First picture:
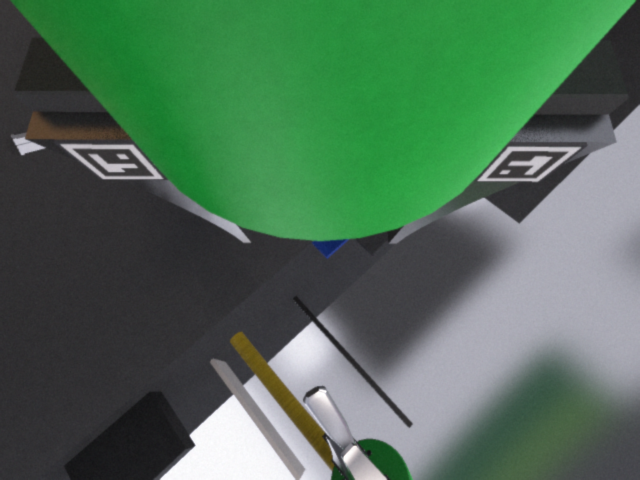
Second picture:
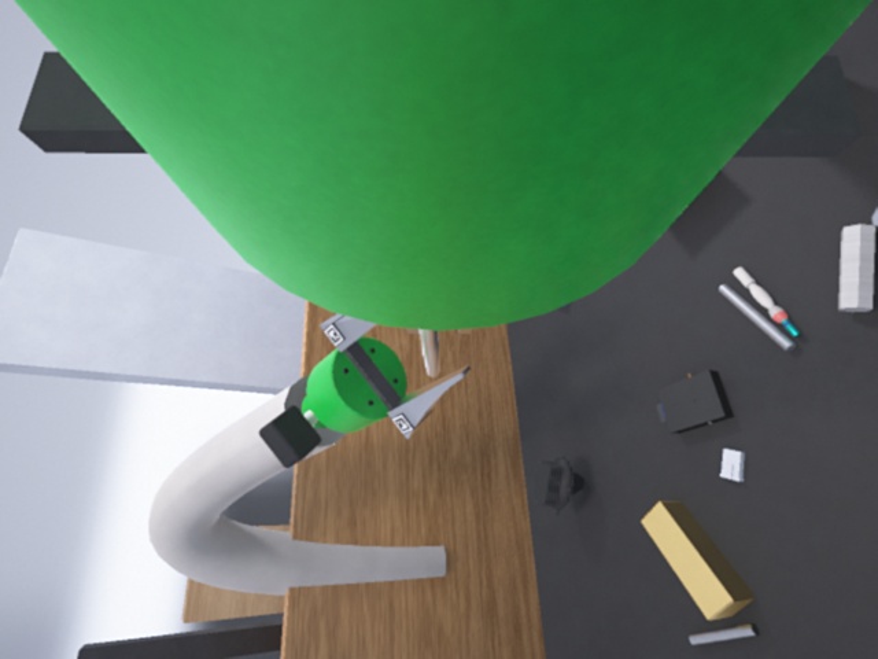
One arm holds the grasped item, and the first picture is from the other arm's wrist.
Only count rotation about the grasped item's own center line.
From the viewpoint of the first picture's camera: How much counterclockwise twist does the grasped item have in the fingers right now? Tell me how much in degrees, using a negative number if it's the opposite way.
-14.7
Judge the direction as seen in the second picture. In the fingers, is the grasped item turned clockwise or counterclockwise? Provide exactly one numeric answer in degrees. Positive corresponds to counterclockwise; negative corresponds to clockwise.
+14.7
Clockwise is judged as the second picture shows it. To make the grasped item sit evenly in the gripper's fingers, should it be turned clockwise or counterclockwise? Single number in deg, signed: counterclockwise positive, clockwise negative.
-14.7
